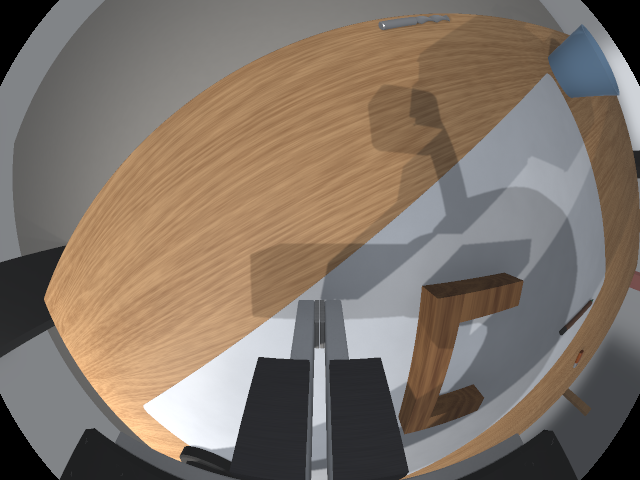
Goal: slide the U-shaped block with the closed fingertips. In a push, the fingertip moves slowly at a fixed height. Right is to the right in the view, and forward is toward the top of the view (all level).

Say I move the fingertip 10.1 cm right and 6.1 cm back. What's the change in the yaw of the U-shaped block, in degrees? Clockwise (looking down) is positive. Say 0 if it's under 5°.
0
